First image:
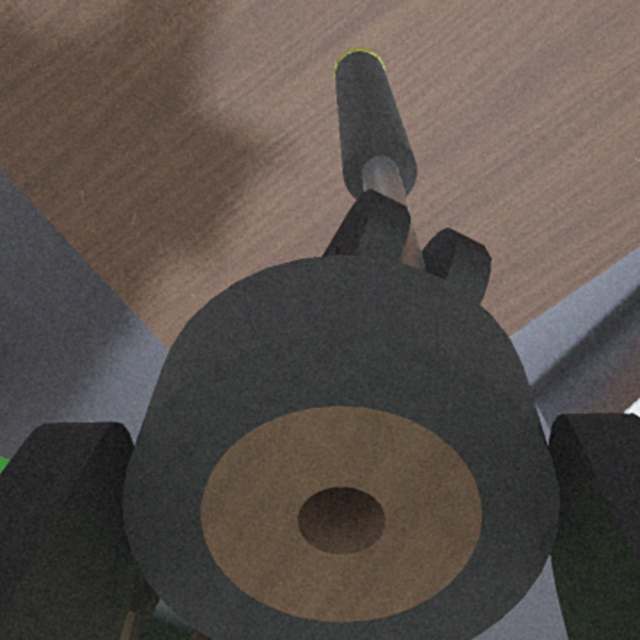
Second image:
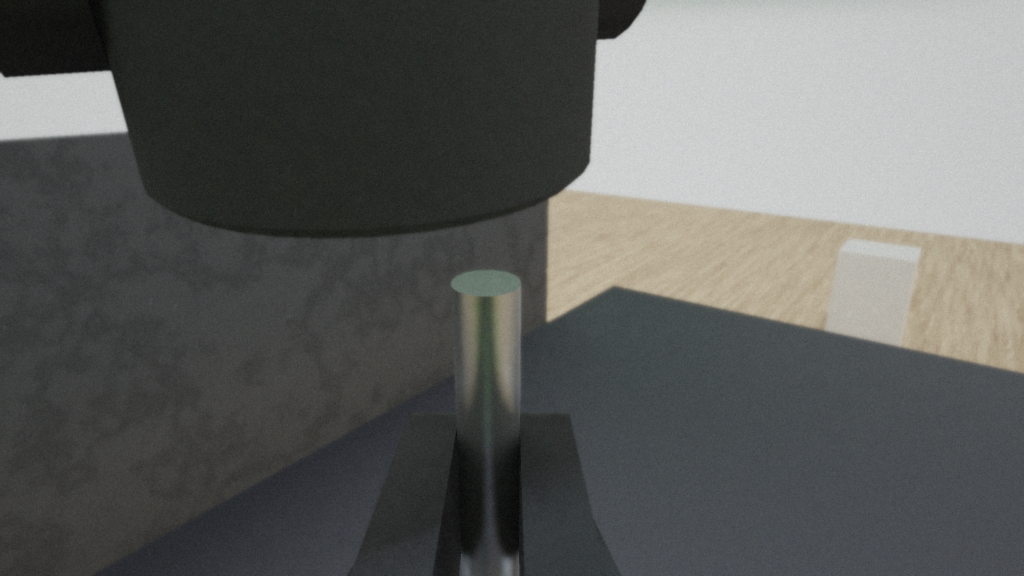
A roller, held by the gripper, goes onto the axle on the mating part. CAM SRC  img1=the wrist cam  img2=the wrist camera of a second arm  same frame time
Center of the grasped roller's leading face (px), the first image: [343, 416]
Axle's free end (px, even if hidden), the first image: [421, 368]
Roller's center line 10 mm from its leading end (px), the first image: [342, 499]
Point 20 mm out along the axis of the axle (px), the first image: [449, 505]
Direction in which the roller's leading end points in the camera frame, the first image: [-0.01, -0.43, 0.90]
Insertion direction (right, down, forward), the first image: [-0.04, -0.37, 0.93]
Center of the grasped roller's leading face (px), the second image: [381, 163]
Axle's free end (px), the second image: [486, 282]
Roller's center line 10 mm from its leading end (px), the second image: [366, 17]
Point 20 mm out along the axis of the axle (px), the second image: [481, 25]
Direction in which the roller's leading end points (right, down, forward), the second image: [0.00, 0.90, 0.44]
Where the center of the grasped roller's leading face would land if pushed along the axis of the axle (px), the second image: [391, 292]
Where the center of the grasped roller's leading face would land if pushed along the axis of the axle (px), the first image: [340, 354]
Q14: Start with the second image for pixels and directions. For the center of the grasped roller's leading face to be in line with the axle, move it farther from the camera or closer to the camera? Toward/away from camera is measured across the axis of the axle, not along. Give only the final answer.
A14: Farther
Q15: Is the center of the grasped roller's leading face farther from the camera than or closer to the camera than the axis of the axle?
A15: Closer
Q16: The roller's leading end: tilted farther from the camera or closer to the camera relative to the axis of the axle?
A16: Farther
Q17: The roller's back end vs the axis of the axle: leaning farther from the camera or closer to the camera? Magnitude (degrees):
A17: Closer, 4 deg
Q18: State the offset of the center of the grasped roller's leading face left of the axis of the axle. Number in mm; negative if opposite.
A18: 7.8
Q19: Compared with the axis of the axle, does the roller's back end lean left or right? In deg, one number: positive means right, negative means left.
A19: -1
